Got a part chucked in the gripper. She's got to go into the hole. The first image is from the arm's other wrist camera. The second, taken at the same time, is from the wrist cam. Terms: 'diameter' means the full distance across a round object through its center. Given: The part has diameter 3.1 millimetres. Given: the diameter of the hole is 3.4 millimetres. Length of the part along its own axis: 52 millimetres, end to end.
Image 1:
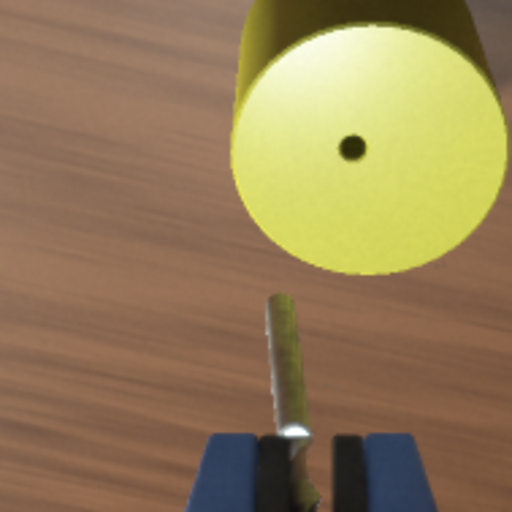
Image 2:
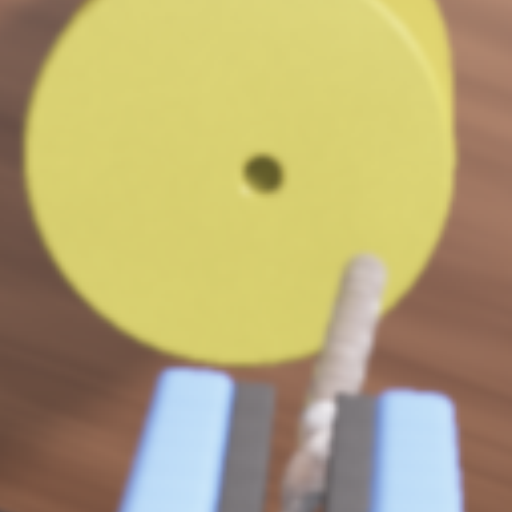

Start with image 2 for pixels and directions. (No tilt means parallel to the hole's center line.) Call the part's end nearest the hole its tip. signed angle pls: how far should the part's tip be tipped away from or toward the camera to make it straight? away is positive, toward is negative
+6.9°

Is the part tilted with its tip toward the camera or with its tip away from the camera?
It's tilted 6.9° with its tip toward the camera.

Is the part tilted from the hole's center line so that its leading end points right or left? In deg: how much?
3.4° right

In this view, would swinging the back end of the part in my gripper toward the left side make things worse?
Yes

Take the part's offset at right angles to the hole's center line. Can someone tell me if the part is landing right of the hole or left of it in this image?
It's landing right of it.

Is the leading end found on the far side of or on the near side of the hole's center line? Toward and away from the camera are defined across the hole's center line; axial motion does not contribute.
Near side
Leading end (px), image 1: x=279, y=305
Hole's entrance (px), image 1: x=353, y=148
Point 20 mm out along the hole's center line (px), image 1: x=361, y=236
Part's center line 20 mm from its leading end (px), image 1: x=292, y=417
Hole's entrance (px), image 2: x=261, y=176
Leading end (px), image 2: x=364, y=272
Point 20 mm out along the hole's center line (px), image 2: x=244, y=248
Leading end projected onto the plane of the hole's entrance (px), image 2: x=374, y=161
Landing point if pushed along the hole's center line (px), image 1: x=282, y=164
